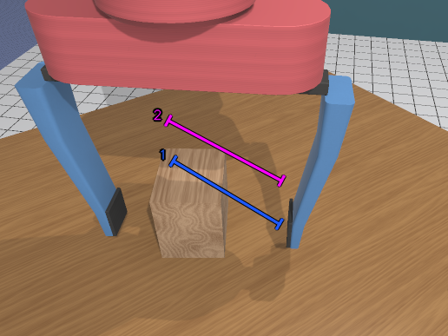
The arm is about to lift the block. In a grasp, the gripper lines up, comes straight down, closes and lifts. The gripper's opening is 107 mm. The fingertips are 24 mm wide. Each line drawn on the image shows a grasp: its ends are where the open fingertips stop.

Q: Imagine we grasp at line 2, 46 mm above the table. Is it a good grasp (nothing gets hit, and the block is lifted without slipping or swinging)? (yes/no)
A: no
